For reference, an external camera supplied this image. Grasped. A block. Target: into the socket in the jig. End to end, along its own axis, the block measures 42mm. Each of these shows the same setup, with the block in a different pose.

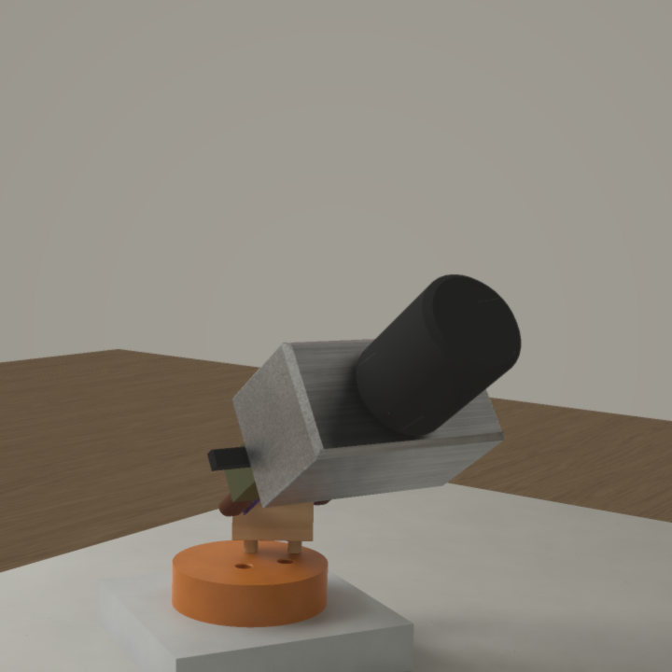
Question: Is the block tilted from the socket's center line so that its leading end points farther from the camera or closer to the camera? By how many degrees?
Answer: 0°
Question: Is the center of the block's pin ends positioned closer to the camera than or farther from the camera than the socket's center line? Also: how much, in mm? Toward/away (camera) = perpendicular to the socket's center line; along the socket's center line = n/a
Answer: 19 mm farther
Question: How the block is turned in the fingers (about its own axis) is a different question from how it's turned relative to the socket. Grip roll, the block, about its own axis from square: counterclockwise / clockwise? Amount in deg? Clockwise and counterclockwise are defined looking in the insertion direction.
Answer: 32° clockwise
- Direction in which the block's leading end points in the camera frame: [-0.02, 0.99, 0.10]

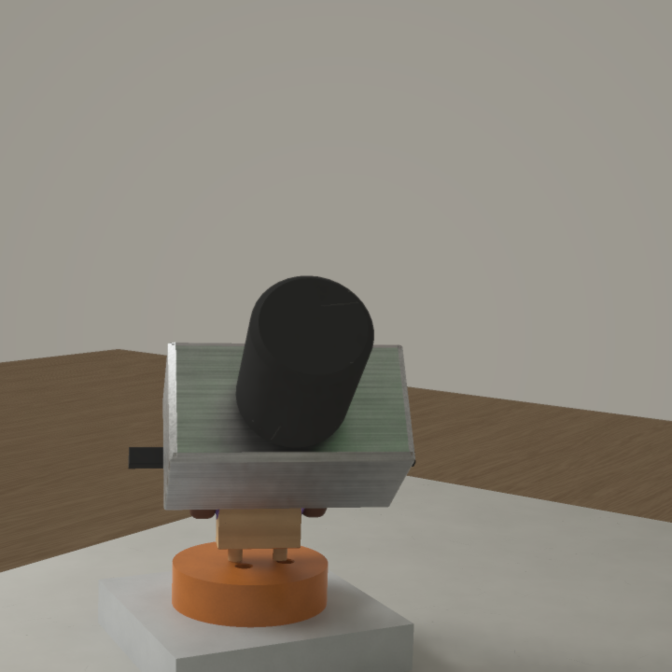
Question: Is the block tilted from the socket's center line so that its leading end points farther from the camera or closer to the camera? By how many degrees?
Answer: 0°
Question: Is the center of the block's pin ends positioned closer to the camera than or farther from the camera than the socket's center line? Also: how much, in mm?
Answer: 5 mm farther
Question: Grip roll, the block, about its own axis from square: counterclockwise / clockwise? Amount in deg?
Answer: 0°
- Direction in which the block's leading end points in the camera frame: [-0.03, 0.99, 0.11]

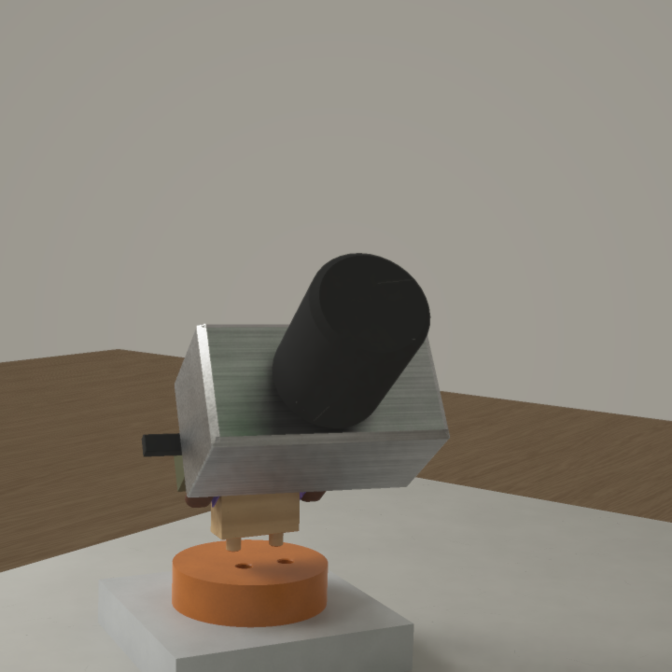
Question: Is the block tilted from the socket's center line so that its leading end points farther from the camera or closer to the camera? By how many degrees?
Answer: 0°
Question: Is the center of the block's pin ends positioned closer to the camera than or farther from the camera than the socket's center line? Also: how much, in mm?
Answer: 5 mm closer
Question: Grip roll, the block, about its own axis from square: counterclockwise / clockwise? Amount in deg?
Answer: 7° counterclockwise
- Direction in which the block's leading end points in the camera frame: [-0.02, 0.99, 0.12]

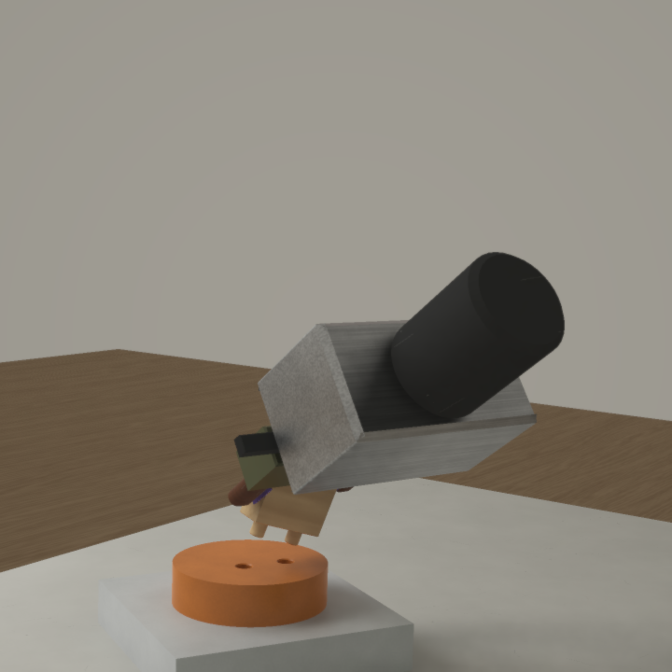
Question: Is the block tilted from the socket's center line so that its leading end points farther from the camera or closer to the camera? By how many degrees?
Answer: 4° closer
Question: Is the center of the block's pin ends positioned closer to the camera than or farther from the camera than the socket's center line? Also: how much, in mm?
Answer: 2 mm farther
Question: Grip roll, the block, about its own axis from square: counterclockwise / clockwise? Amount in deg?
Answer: 0°
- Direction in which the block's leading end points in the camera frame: [-0.36, 0.93, 0.02]

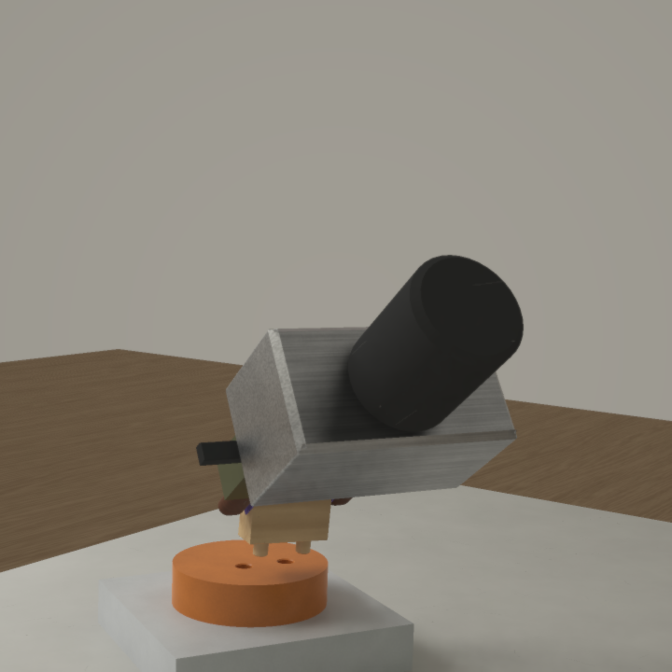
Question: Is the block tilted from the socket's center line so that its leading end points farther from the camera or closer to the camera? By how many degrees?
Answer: 2° farther
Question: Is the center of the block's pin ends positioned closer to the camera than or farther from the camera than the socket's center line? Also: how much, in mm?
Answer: 16 mm closer
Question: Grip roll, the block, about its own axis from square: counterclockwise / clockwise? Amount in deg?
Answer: 0°
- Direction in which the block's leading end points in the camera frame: [-0.09, 0.99, 0.13]

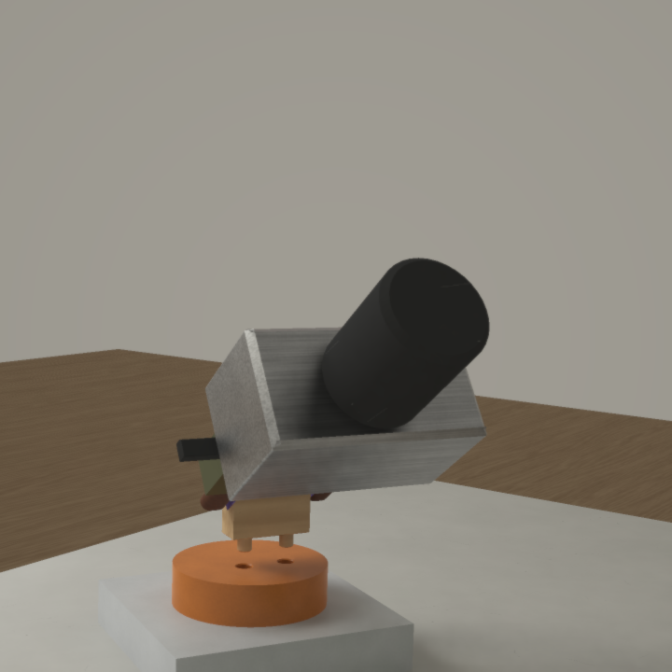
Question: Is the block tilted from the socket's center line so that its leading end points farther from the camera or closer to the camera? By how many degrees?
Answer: 0°
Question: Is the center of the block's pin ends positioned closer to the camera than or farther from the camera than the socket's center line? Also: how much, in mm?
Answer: 0 mm
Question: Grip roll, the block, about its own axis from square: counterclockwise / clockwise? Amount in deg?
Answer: 0°
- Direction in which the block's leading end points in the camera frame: [-0.03, 0.99, 0.11]

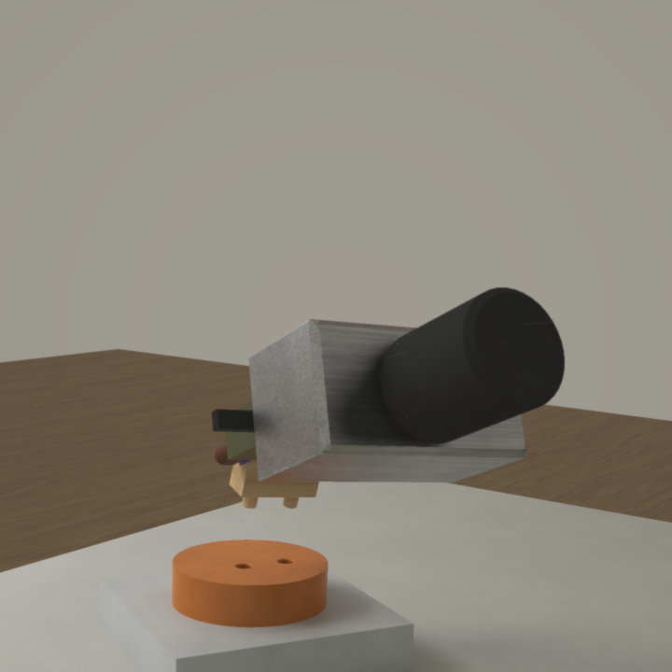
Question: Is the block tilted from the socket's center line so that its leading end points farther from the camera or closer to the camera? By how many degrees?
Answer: 8° farther
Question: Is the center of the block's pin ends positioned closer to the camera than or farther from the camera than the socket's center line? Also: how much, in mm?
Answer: 3 mm closer
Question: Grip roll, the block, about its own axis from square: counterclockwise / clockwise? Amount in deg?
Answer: 0°
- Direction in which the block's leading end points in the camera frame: [-0.21, 0.95, 0.24]

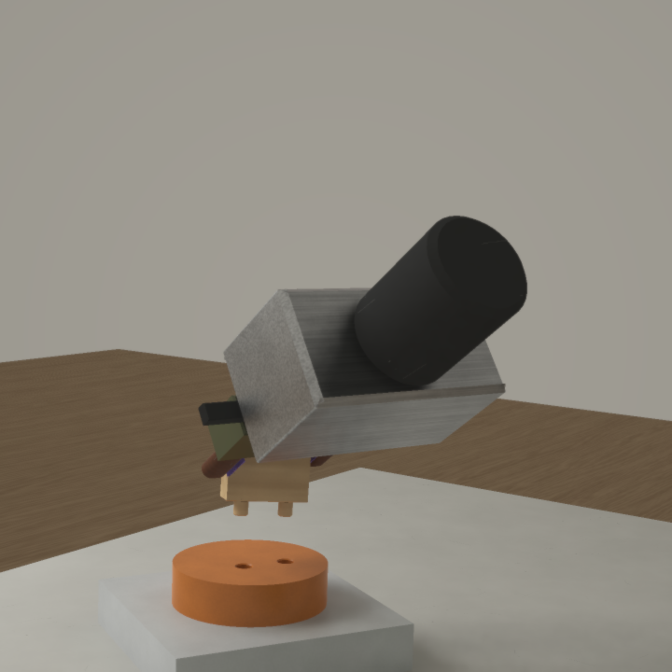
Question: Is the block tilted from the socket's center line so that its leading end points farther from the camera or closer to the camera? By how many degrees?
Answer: 6° closer
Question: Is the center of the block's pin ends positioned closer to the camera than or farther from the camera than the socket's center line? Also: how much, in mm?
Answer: 1 mm closer
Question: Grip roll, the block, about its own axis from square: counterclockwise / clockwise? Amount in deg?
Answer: 18° clockwise
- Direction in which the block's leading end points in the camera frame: [-0.07, 1.00, 0.00]
